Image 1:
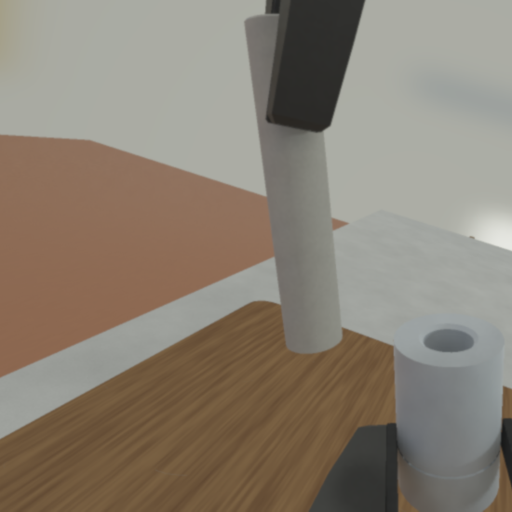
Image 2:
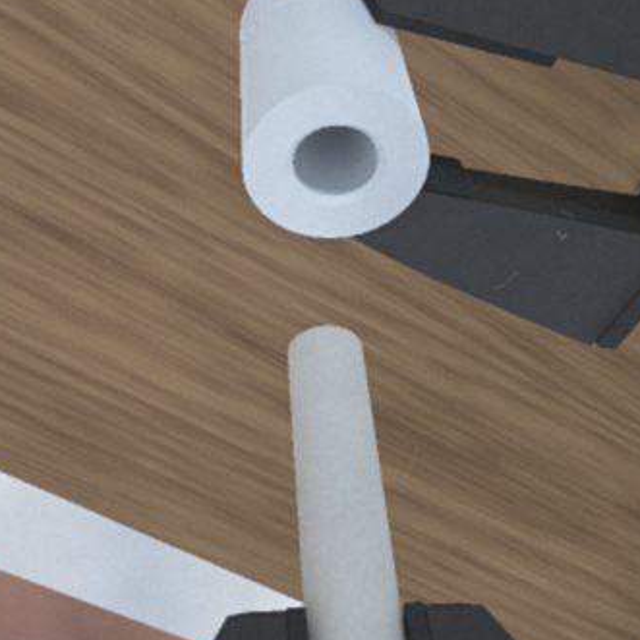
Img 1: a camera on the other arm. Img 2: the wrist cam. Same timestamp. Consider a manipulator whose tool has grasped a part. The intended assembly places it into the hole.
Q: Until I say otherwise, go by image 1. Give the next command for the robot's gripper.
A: Shift the part 30 mm to the right and 9 mm away from the viewer. Then slide it straight in.

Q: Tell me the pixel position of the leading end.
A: (314, 339)

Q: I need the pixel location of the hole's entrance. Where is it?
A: (448, 337)

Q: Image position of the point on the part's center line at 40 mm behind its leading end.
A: (293, 145)

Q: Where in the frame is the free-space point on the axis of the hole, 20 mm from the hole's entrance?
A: (448, 256)

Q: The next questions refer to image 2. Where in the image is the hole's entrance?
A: (336, 165)

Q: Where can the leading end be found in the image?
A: (324, 351)

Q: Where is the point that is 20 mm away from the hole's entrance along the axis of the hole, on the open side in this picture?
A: (350, 260)

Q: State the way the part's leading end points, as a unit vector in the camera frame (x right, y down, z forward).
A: [-0.05, -0.64, 0.76]

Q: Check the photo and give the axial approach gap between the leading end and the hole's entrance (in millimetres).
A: 6 mm

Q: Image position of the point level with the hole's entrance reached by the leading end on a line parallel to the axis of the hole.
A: (321, 323)

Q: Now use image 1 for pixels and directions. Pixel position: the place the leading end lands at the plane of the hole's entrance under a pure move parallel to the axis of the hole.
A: (316, 364)
